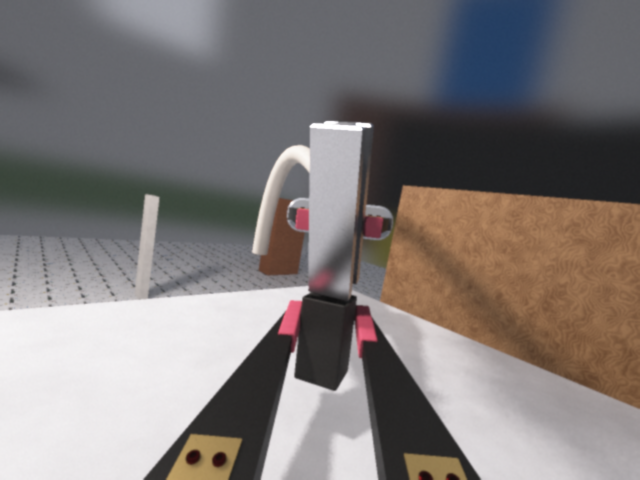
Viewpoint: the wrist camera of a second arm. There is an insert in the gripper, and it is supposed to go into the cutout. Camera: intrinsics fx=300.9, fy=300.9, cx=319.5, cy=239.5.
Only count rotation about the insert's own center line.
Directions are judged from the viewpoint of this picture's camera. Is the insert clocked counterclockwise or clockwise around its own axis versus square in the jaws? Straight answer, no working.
Clockwise
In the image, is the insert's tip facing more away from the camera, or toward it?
Away
